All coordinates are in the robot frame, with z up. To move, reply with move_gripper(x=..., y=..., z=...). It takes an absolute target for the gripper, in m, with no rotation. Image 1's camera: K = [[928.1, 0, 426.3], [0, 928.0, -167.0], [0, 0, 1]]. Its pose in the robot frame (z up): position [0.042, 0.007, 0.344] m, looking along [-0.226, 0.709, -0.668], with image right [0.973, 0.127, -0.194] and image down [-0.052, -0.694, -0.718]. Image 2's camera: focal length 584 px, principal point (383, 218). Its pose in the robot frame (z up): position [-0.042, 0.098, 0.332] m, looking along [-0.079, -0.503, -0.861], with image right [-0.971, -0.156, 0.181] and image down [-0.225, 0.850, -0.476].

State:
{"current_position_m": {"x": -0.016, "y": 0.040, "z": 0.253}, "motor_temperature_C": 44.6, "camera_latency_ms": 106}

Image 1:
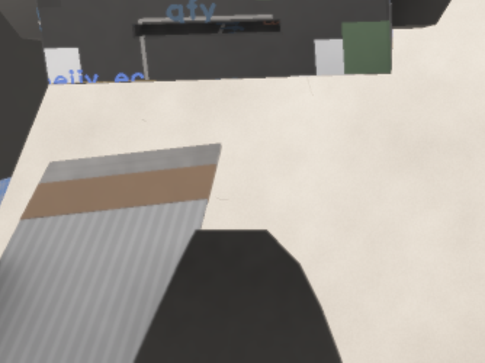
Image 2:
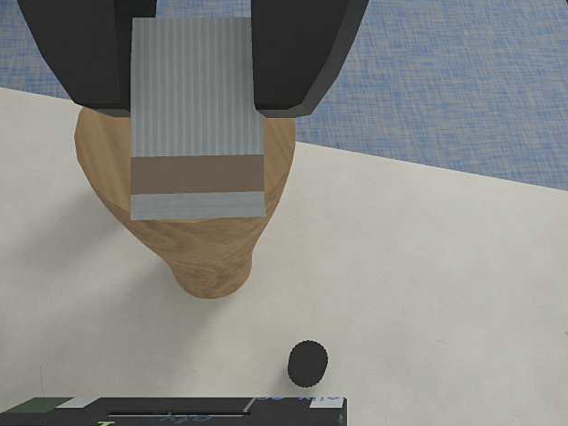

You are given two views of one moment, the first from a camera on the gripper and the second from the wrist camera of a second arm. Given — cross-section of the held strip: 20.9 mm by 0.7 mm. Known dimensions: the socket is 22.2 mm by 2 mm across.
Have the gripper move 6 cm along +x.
move_gripper(x=0.044, y=0.040, z=0.253)
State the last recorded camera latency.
106 ms
